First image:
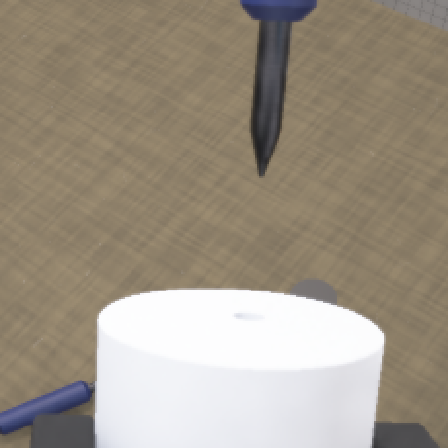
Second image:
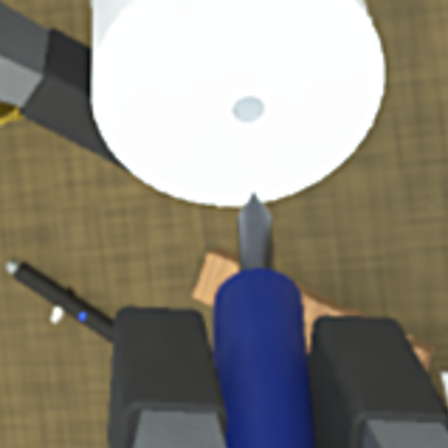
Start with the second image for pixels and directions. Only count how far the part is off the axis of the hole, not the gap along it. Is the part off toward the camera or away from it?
toward

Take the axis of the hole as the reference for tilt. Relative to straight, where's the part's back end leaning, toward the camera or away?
It's leaning toward the camera.

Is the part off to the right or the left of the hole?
It's off to the left.

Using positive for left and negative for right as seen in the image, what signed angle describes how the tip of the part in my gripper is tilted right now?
-4°

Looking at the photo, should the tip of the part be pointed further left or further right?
It should be pointed further left.

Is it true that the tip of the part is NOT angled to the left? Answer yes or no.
yes
